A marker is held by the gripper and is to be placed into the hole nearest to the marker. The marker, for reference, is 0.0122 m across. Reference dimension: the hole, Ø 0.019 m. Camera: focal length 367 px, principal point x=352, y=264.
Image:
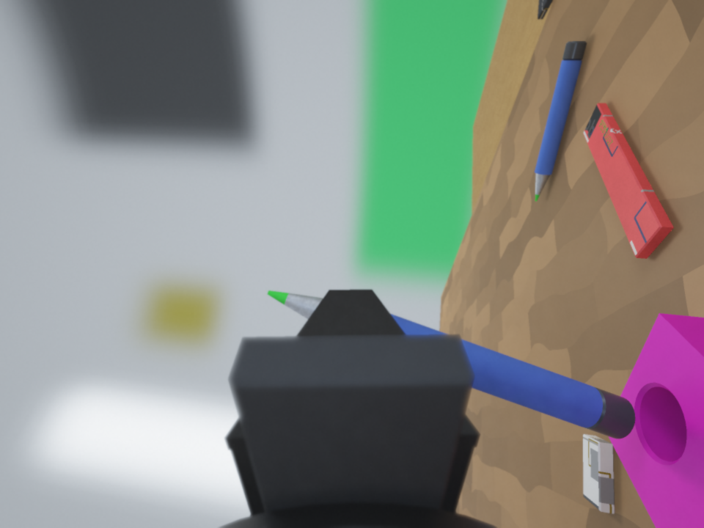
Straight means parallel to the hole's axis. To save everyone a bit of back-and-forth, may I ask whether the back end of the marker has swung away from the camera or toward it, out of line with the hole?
Toward
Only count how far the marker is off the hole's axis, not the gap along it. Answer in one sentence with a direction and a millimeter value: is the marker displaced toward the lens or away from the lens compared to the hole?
It is displaced 7.8 mm away from the lens.
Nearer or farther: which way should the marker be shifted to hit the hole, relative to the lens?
Nearer
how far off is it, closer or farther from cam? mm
farther, 7.8 mm
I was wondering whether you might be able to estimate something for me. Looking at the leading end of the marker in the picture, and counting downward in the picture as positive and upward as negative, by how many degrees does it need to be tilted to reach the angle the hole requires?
-11°
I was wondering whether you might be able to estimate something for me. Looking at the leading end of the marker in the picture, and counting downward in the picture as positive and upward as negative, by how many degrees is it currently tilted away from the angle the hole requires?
+11°
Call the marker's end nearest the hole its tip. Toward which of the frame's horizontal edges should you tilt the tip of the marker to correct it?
Toward the top edge
